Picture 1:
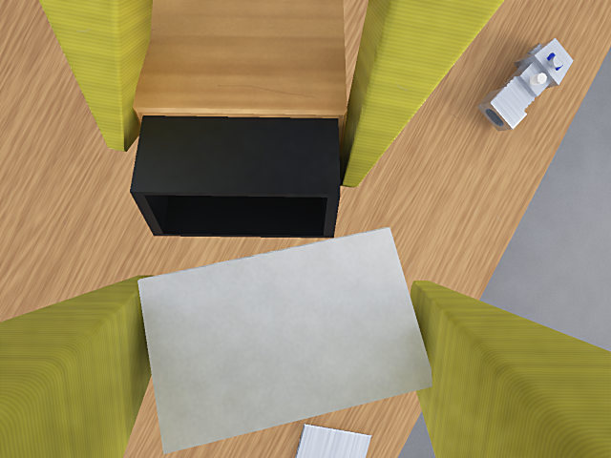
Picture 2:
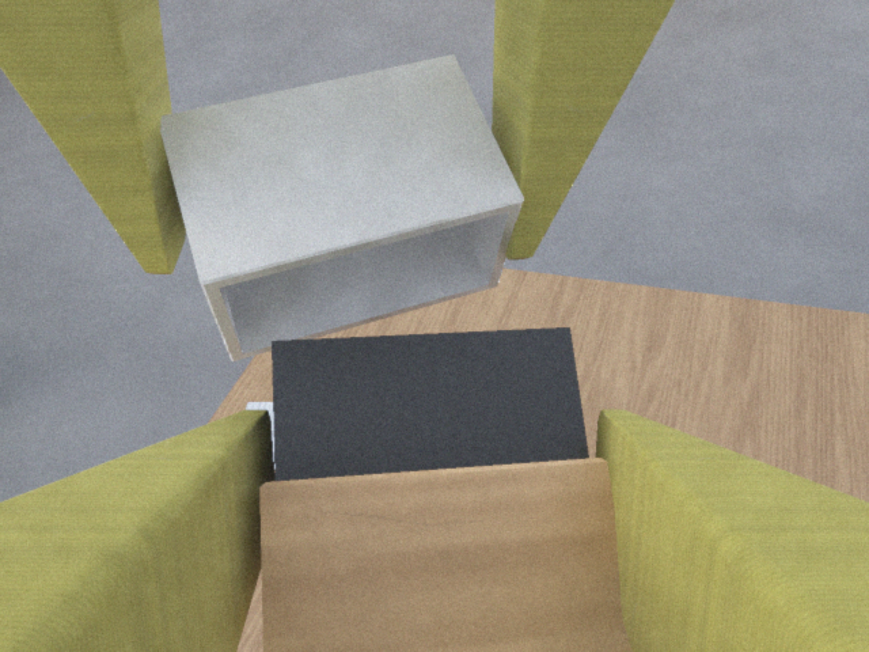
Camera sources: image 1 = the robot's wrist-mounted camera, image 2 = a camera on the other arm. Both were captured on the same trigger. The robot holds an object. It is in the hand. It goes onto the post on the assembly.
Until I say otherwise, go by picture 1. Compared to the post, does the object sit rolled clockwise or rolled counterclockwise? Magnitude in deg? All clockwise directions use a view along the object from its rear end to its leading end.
Clockwise, 1°
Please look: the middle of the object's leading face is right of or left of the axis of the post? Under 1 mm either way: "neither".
Right
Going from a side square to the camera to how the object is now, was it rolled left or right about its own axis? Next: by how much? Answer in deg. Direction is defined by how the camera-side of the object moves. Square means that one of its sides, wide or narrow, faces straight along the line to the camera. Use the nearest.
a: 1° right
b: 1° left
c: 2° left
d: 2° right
d
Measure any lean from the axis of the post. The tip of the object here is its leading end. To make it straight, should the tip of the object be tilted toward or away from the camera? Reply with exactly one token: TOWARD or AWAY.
AWAY
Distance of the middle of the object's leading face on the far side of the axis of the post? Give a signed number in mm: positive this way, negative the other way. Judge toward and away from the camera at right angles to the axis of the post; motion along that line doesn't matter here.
0.2
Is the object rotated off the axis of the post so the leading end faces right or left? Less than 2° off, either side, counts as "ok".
Left
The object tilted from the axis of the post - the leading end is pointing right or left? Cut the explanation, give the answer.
Left
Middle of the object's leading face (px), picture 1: (267, 267)
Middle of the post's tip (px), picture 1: (240, 216)
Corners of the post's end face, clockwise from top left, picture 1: (129, 191), (340, 194), (333, 238), (153, 236)
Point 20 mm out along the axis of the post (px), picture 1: (233, 317)
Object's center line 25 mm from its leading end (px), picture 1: (297, 405)
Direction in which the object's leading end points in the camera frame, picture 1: [-0.23, -0.93, 0.28]
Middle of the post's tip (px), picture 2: (417, 353)
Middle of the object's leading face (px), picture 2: (370, 285)
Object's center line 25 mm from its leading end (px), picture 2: (320, 148)
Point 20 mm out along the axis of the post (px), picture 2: (405, 218)
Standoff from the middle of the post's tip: 10.2 mm
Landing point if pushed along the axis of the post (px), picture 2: (375, 357)
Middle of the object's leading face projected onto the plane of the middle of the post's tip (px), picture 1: (269, 218)
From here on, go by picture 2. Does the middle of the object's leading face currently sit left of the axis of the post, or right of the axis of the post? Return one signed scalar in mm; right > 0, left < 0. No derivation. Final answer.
-5.7
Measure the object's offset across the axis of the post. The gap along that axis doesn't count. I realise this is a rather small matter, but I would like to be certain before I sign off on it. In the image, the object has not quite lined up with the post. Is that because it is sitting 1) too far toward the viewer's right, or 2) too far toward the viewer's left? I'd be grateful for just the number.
2
